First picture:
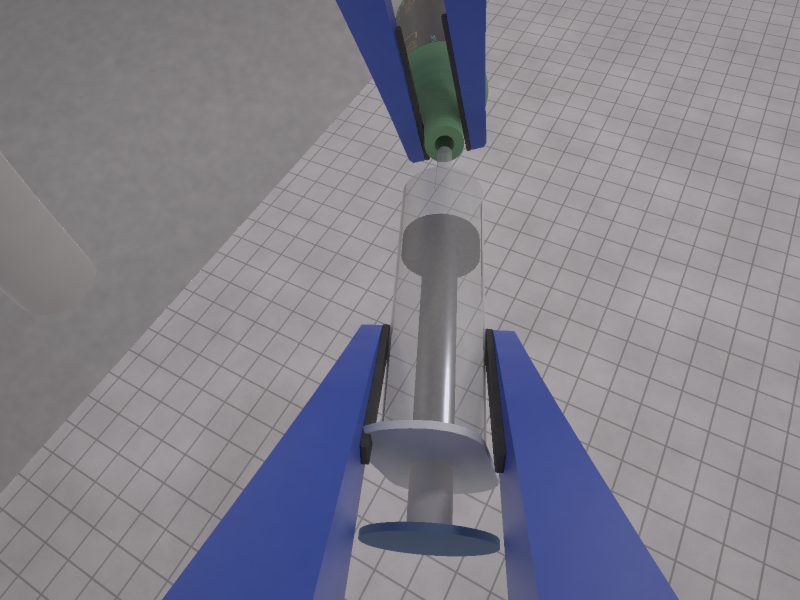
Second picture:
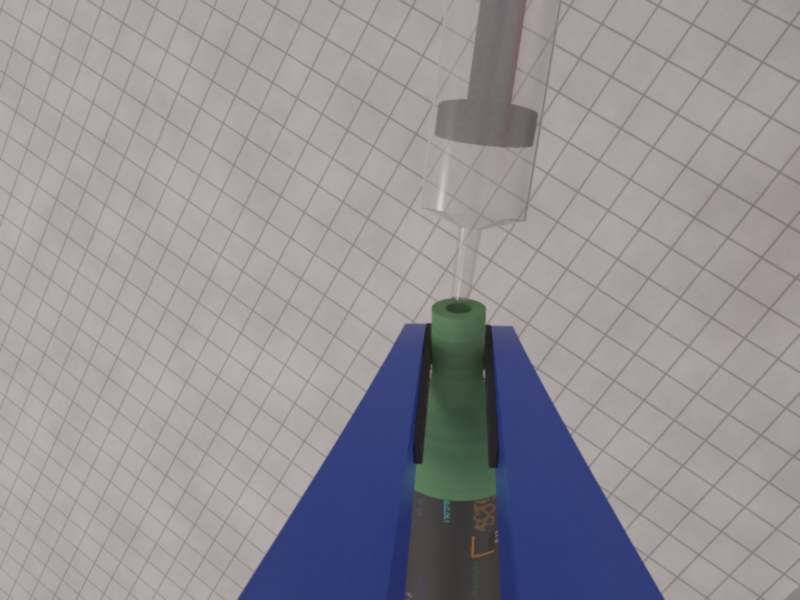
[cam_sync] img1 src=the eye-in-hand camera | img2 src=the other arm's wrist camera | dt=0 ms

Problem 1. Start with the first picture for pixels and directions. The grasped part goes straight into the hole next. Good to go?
No. Tilt the grasped part's rear end 6° right and 13° toward the camera, pivoting on its tip. Move the grasped part 1.4 mm toward the camera. Then guide it straight in.
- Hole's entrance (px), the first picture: (444, 144)
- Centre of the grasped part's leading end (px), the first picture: (444, 151)
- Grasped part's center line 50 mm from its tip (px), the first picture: (438, 290)
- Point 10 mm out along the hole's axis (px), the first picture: (446, 161)
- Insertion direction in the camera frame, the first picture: [0.01, -0.69, 0.72]
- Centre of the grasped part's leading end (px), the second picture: (460, 298)
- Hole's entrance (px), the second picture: (458, 308)
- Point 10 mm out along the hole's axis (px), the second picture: (459, 264)
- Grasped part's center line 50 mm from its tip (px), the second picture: (495, 56)
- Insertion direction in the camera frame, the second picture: [0.02, 0.93, 0.38]
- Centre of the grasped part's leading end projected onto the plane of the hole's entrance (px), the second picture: (460, 305)
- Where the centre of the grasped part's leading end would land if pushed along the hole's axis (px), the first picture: (444, 148)
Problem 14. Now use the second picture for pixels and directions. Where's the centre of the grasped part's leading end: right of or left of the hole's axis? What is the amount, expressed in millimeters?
Right, 0.3 mm
